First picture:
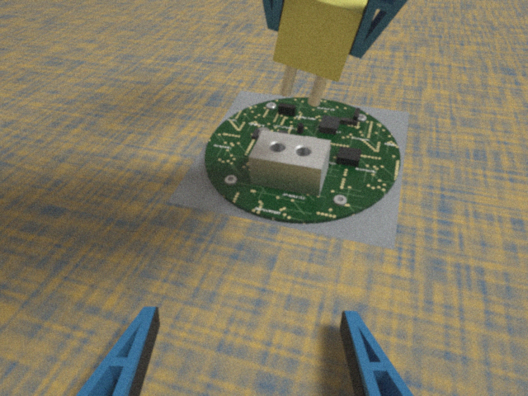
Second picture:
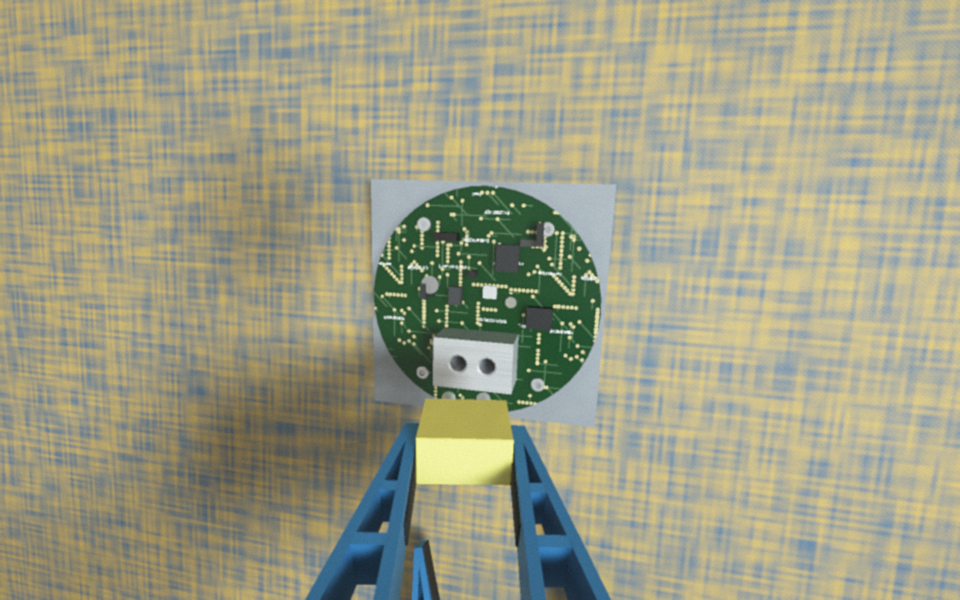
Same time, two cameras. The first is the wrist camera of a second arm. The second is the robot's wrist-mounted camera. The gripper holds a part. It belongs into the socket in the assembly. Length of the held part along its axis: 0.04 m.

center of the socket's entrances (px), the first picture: [290, 148]
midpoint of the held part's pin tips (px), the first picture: [299, 98]
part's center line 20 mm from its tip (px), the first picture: [312, 52]
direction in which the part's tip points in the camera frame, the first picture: [-0.17, 0.65, 0.74]
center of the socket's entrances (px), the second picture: [472, 365]
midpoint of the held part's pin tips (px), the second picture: [465, 398]
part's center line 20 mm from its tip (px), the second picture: [465, 425]
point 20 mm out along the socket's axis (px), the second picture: [459, 383]
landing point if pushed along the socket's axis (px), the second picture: [481, 371]
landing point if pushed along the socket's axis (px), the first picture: [298, 152]
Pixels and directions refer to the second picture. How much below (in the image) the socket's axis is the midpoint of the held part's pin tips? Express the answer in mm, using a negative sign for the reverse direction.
2.0
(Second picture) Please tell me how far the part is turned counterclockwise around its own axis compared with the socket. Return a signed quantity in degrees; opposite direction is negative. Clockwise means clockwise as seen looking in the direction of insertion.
0
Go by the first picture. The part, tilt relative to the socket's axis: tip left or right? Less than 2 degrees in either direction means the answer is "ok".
left
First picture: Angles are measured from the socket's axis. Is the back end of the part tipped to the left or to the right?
right
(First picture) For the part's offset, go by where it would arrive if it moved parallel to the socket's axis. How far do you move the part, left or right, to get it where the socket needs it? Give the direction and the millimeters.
3.5 mm left
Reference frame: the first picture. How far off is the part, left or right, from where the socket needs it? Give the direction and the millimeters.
3.5 mm right
